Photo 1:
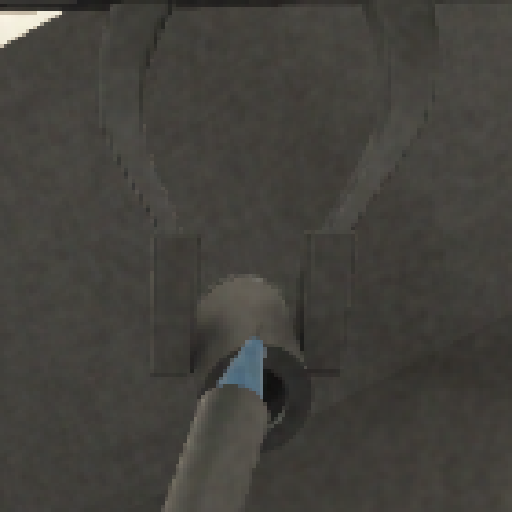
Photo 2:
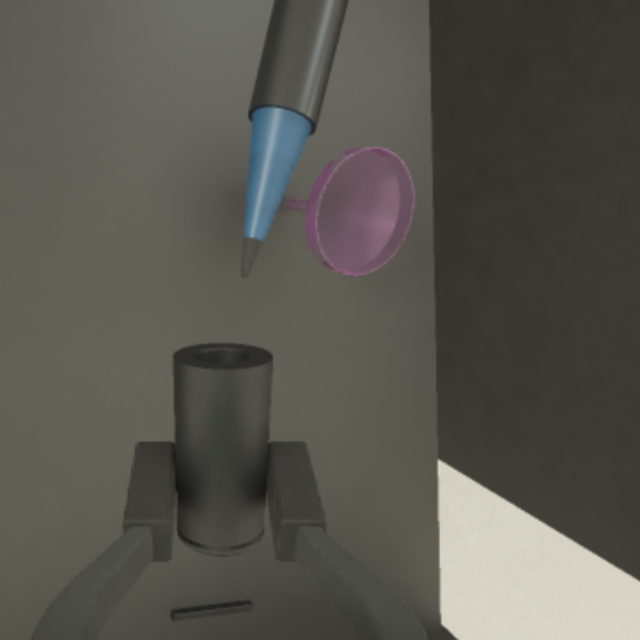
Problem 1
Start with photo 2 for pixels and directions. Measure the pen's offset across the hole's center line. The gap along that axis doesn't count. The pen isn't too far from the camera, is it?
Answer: No, it isn't.
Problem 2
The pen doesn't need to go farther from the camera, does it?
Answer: Yes, it does.
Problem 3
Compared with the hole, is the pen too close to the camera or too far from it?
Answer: Too close
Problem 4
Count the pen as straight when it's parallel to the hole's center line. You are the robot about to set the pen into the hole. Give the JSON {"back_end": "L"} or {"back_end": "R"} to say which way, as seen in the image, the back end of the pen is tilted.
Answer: {"back_end": "R"}
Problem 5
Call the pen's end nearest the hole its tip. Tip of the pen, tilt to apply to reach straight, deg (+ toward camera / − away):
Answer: -15°
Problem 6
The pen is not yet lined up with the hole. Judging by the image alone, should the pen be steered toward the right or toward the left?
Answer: Toward the left
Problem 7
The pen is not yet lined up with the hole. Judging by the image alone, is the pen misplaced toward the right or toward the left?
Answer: Toward the right
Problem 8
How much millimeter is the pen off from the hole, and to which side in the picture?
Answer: 3.4 mm to the right
